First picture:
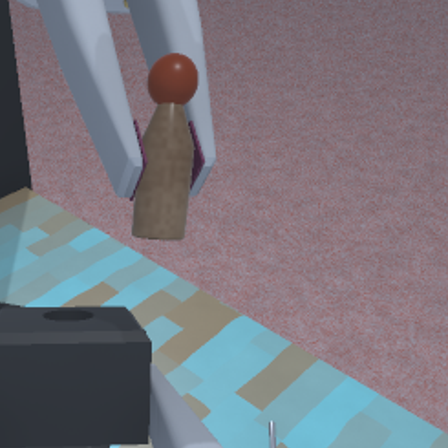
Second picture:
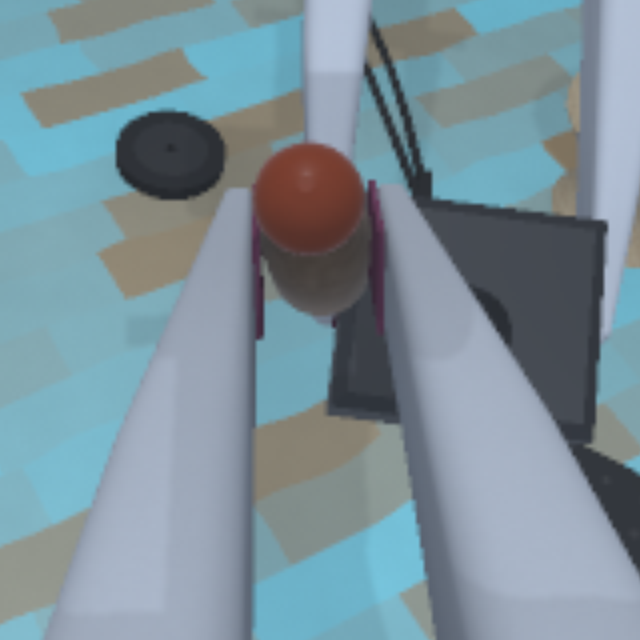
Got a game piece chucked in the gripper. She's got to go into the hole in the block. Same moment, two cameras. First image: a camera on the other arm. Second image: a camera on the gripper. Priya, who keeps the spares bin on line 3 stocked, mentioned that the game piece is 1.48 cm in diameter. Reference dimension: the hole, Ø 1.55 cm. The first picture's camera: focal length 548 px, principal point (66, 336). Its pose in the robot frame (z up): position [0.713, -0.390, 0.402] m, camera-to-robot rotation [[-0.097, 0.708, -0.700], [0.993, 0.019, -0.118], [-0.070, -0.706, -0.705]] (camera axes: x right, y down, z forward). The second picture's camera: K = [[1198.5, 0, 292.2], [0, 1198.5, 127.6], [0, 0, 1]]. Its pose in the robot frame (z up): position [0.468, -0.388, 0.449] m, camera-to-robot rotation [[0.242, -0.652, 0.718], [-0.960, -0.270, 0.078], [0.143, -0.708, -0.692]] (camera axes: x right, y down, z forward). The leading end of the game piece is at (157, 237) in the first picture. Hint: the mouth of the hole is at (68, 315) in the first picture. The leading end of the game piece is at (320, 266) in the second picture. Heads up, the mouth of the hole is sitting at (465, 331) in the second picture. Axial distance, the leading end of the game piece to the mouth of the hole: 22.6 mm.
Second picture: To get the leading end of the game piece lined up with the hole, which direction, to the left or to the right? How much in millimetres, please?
24.4 mm right
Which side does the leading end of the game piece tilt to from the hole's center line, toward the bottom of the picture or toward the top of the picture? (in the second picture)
Down
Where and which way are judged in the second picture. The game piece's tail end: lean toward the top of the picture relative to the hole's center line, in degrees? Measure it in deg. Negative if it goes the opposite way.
2
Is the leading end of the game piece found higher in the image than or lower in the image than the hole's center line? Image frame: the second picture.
Higher
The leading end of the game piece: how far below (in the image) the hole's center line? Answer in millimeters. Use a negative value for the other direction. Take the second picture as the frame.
-6.9
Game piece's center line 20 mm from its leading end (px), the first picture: (164, 162)
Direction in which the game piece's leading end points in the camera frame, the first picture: [-0.05, 0.96, 0.27]
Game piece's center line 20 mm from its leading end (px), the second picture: (315, 237)
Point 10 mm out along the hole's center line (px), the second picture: (474, 324)
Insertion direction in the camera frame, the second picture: [0.00, 0.28, 0.96]
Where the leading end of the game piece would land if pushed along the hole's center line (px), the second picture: (317, 289)
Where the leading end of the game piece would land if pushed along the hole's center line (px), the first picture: (155, 316)
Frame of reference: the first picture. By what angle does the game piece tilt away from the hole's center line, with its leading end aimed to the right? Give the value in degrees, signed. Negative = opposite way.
-4
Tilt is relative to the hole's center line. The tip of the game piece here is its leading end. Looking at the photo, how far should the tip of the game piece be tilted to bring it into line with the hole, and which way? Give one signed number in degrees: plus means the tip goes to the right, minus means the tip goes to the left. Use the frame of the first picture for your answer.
4°
